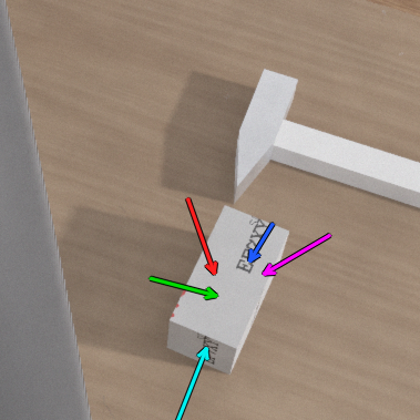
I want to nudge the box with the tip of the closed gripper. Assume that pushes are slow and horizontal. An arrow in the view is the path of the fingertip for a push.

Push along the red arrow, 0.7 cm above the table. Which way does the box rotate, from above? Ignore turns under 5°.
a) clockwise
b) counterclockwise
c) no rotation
a
